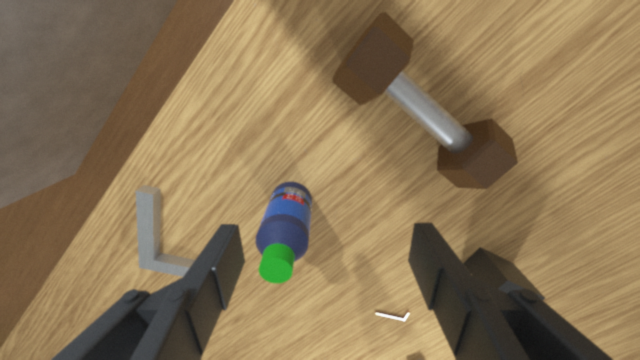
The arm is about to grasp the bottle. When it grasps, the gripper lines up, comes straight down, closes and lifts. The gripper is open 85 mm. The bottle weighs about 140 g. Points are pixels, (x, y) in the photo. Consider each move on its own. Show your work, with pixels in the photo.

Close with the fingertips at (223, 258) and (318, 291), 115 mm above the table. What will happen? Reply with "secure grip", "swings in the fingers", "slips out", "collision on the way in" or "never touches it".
Way in: clear.
The fingers overlap it by 3 mm from their tips.
Width at the pads: 27 mm
Once gripped, the pads press on it head-on.
Weight: about 140 g
Center of mass: (286, 223), 5 mm horizontally from the middle of where it's gripped
The pads can hold that.
Answer: secure grip

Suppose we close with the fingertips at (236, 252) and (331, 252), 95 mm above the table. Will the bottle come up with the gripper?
Way in: clear.
The fingers overlap it by 22 mm from their tips.
Width at the pads: 30 mm
Once gripped, the pads press on it about 20° from head-on.
Weight: about 140 g
Center of mass: (286, 223), 0 mm horizontally from the middle of where it's gripped
The pads can hold that.
Answer: Yes.
